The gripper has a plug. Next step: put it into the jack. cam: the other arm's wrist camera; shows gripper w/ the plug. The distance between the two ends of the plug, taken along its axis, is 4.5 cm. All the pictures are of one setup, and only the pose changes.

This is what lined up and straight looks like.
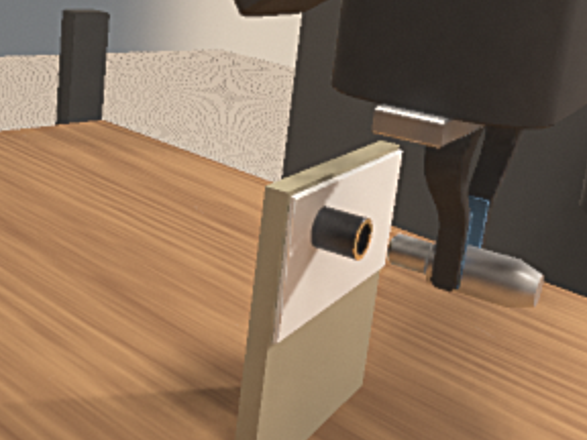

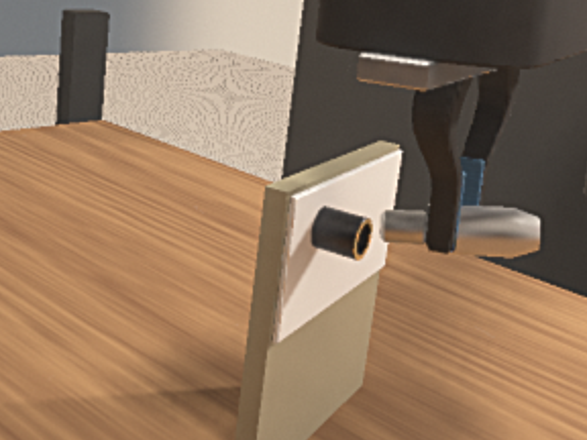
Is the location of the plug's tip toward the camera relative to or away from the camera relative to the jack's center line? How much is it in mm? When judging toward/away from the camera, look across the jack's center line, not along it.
11.5 mm toward
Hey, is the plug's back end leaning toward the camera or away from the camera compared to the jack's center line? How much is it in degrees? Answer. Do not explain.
16° away
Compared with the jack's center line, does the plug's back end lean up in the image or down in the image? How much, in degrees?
13° up
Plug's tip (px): (380, 225)
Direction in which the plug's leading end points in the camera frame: [-0.98, -0.03, 0.18]

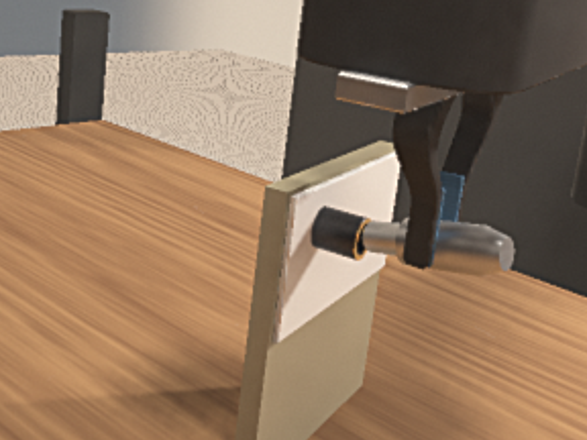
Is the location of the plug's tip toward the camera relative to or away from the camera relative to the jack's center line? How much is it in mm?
4.4 mm toward
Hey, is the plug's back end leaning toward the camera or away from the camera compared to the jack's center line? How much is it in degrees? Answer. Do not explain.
14° toward
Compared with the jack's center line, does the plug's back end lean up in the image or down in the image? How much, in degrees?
7° up
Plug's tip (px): (368, 235)
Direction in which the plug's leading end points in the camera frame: [-0.77, -0.03, 0.64]

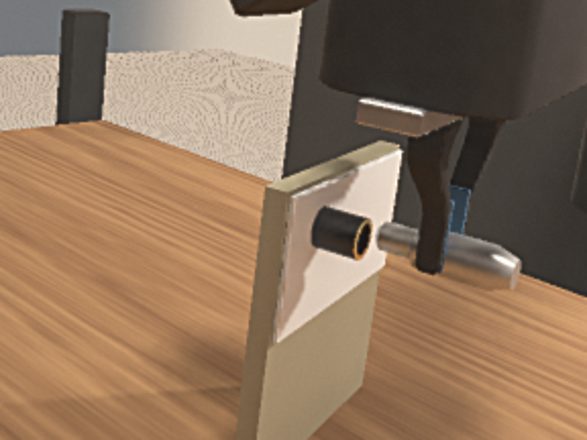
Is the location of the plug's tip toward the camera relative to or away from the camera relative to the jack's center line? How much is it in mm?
12.5 mm away
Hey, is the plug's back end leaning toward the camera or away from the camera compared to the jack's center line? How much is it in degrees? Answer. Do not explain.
2° toward
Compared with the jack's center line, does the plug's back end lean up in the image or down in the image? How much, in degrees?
0°
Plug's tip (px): (379, 234)
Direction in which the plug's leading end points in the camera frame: [-0.84, -0.21, 0.49]

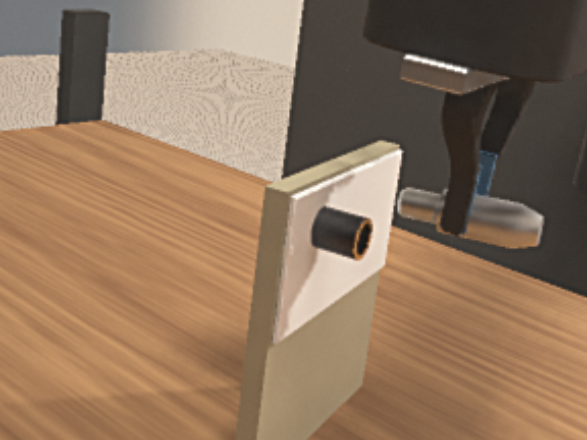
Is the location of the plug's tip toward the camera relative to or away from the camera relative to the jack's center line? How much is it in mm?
17.7 mm away
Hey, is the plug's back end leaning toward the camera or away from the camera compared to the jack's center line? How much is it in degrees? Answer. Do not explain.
4° away
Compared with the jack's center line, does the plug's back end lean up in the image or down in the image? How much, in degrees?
3° up
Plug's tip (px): (400, 200)
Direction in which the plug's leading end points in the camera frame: [-0.90, -0.18, 0.40]

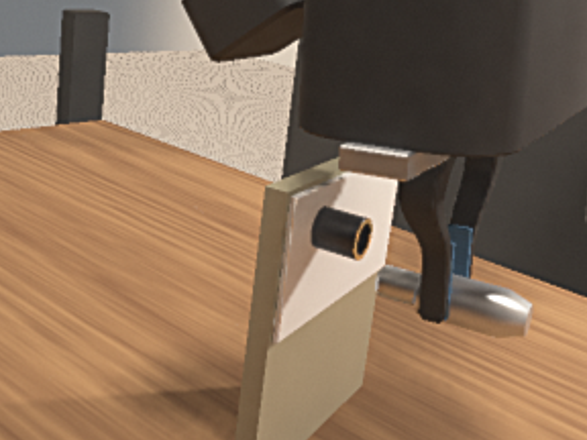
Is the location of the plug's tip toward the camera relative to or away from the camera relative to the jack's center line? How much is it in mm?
1.9 mm toward
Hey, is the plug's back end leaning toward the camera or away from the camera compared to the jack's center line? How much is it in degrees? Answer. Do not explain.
1° away
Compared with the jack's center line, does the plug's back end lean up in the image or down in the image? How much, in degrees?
2° up
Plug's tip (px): (379, 279)
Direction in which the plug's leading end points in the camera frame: [-0.88, -0.18, 0.44]

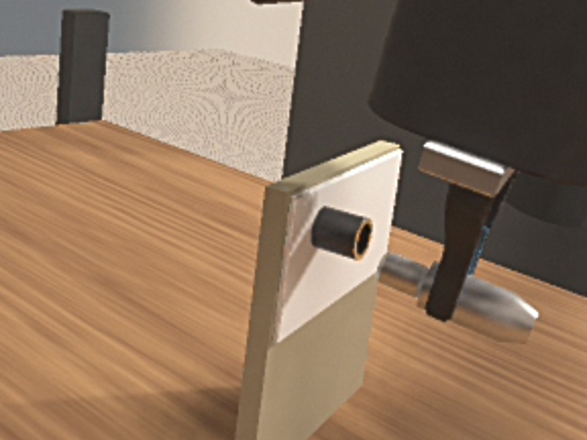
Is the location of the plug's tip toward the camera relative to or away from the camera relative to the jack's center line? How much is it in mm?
12.8 mm toward
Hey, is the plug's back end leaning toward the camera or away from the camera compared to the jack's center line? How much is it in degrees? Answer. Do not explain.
9° away
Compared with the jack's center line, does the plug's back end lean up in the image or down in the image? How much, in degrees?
6° down
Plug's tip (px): (380, 265)
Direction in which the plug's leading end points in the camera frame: [-0.88, -0.33, 0.33]

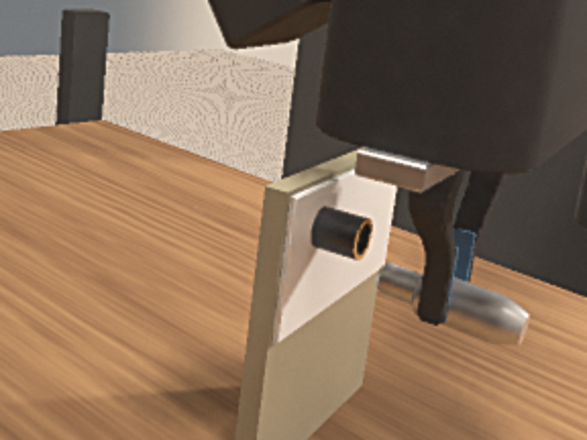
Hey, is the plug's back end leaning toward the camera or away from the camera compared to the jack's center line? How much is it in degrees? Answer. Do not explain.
1° away
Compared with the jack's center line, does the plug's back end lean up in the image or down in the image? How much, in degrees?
3° down
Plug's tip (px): (380, 275)
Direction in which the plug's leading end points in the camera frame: [-0.85, -0.27, 0.45]
